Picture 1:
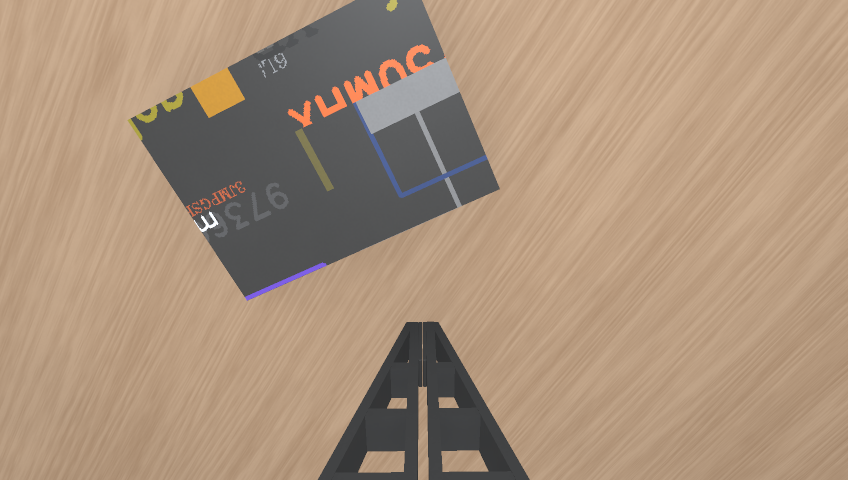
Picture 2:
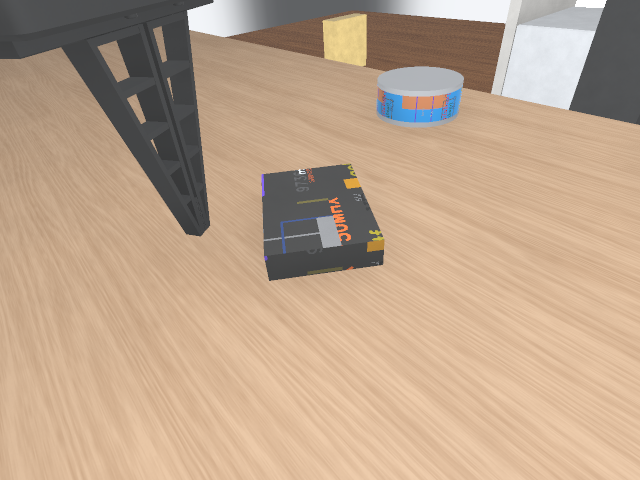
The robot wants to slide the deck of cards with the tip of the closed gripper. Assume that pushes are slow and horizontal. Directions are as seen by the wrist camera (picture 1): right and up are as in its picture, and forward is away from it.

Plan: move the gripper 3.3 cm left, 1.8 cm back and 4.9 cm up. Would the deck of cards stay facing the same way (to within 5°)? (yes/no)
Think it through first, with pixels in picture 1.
The push goes from (422, 334) to (324, 202).
In picture 1, it goes mostly up.
The center of mass is at (324, 150).
The push's line passes left of the center of mass.
Pushing up, left of the center of mass, turns it clockwise.
Answer: no
